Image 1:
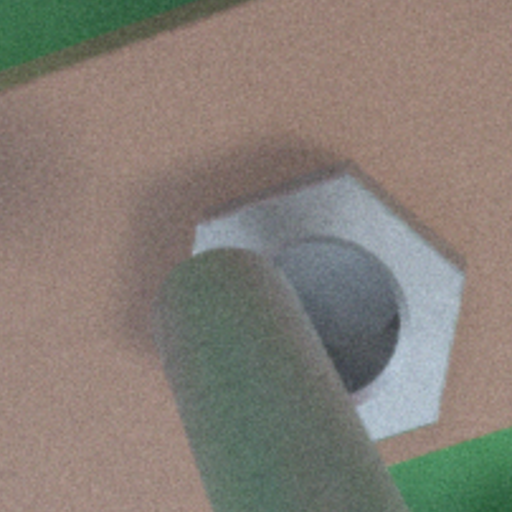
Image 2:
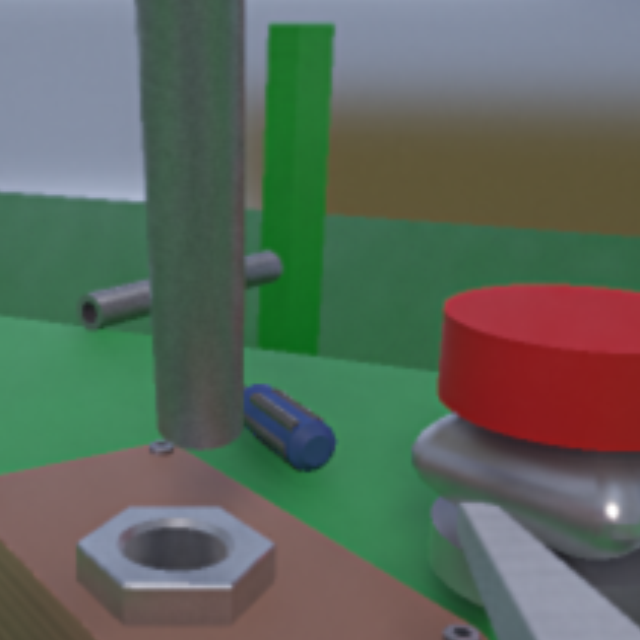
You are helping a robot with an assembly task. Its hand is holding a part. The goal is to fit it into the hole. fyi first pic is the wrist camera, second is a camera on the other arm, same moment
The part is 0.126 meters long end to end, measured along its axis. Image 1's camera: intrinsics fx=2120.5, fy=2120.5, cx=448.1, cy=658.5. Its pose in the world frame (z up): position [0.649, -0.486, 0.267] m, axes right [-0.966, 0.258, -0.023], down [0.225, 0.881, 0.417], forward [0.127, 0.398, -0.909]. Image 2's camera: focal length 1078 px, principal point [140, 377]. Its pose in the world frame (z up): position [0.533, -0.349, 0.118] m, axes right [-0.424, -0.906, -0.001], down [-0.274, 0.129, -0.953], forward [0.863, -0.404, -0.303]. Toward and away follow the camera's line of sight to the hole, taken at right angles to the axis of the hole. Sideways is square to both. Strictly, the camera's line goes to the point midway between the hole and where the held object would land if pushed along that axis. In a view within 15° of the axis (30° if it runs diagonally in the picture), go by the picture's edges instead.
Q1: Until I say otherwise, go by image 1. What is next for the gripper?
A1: Tilt the part's back end 16 degrees left, pivoting on its tip. Shift the part 9.8 mm right and 2.7 mm away from the camera. Then push it straight in.
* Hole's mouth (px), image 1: [319, 325]
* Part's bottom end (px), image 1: [225, 318]
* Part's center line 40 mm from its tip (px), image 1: [294, 480]
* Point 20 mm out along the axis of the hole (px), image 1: [304, 378]
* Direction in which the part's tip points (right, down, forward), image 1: [-0.24, -0.49, 0.84]
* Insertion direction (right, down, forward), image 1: [0.02, -0.42, 0.91]
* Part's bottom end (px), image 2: [200, 423]
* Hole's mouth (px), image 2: [175, 543]
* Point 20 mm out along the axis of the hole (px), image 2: [176, 436]
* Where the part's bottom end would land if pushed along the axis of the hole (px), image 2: [198, 520]
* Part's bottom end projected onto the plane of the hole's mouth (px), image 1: [245, 272]
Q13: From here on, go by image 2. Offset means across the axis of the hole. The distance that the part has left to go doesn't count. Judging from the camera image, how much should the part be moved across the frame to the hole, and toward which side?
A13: 4.1 mm toward the left
